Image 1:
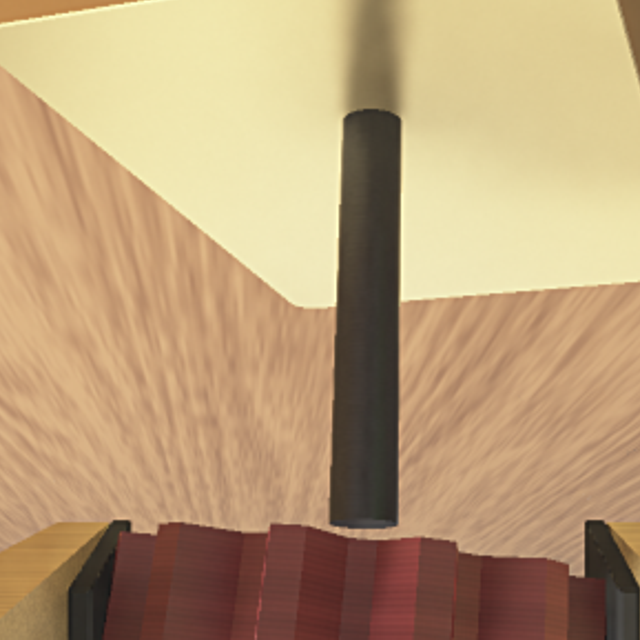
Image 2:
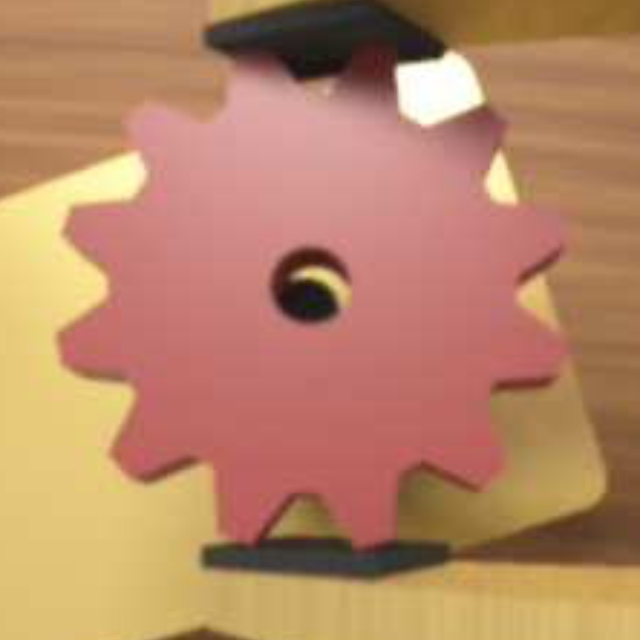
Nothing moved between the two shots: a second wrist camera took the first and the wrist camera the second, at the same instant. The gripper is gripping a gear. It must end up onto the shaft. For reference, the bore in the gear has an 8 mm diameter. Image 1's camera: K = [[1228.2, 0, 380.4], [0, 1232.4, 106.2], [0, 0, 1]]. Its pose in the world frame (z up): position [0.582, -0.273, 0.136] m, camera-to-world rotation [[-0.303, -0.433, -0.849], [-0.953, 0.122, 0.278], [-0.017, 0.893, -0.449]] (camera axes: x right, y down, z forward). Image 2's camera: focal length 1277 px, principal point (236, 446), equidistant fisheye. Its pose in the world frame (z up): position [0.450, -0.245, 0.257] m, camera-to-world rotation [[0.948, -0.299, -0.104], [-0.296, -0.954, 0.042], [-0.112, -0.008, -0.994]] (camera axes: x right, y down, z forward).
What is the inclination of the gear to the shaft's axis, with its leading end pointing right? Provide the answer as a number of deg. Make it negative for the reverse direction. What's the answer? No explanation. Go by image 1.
4

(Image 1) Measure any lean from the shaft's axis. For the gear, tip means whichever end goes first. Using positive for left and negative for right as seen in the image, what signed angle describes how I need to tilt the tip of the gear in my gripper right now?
4°

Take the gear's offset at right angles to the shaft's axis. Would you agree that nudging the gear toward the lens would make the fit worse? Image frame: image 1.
Yes

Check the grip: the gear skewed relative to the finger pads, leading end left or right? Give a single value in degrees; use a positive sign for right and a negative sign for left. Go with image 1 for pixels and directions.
5
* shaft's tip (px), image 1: (363, 524)
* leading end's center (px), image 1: (362, 565)
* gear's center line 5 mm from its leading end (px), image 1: (357, 614)
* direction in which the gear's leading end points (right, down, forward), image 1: [0.09, -0.89, 0.45]
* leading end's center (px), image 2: (315, 305)
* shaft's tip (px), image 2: (305, 310)
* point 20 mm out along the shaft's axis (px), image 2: (292, 286)
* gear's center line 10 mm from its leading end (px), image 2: (310, 286)
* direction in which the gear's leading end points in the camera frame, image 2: [0.11, 0.08, 0.99]
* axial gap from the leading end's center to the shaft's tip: 4 mm
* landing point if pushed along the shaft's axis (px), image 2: (317, 310)
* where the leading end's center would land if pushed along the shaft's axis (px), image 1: (363, 522)

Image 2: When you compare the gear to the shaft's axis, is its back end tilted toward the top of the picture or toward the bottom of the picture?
up

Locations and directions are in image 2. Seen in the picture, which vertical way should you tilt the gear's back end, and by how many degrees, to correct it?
Down, 4°
